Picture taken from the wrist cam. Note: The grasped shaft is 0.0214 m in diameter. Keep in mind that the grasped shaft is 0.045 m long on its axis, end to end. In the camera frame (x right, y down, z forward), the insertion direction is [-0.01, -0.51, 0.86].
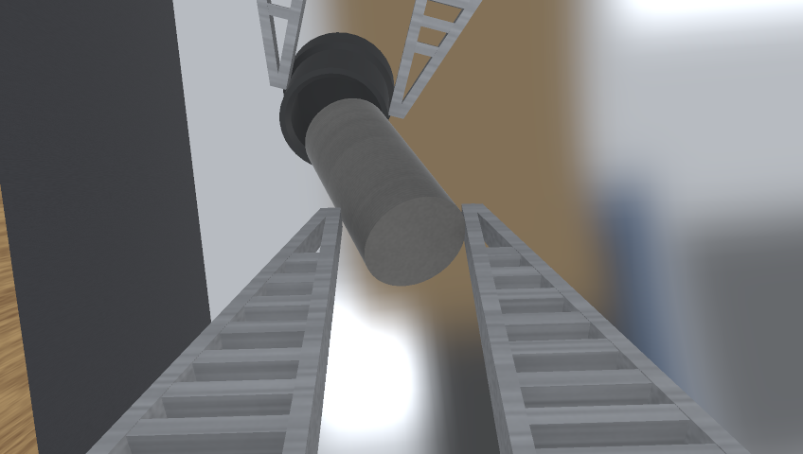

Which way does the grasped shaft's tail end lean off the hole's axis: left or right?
right

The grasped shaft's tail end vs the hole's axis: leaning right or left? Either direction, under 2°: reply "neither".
right

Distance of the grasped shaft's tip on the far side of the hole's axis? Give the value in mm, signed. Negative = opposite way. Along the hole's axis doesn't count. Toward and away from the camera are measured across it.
+0.4

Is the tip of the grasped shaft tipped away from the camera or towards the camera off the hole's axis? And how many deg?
towards, 1°

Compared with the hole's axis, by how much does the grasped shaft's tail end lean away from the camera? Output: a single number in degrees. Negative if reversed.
+1

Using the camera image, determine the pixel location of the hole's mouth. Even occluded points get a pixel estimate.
(334, 121)

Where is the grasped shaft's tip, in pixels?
(347, 138)

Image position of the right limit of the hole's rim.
(377, 129)

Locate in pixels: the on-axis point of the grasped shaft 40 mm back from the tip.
(406, 228)

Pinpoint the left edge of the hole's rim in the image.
(290, 113)

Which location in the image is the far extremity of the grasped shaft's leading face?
(340, 176)

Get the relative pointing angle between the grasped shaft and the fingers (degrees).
21°

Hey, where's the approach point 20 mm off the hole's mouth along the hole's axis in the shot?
(327, 153)

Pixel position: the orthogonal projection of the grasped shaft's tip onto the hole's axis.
(331, 134)

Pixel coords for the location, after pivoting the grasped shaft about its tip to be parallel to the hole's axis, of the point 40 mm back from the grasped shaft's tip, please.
(335, 220)

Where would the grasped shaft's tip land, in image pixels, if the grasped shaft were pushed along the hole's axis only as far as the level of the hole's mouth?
(349, 125)

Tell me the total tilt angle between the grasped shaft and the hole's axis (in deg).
21°
